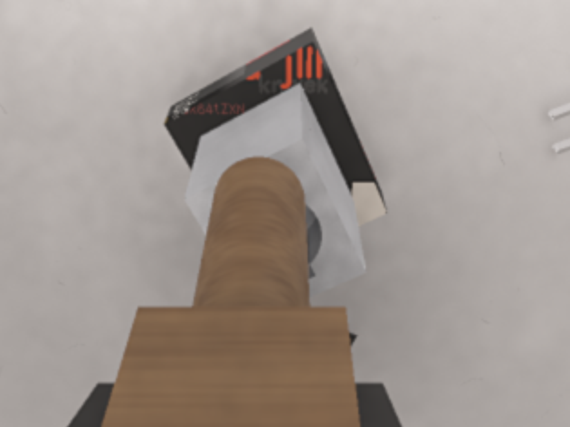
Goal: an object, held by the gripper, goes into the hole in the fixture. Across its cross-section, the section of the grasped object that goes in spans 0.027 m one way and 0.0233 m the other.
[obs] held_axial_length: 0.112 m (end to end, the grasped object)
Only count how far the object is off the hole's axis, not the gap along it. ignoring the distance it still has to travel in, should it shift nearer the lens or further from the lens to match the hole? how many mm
further from the lens, 22.7 mm
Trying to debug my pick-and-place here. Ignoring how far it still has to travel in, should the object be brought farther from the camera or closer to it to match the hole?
Farther
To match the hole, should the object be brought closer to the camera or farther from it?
Farther
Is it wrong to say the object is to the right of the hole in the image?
Yes
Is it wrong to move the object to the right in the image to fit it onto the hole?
No
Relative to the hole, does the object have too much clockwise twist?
Yes.
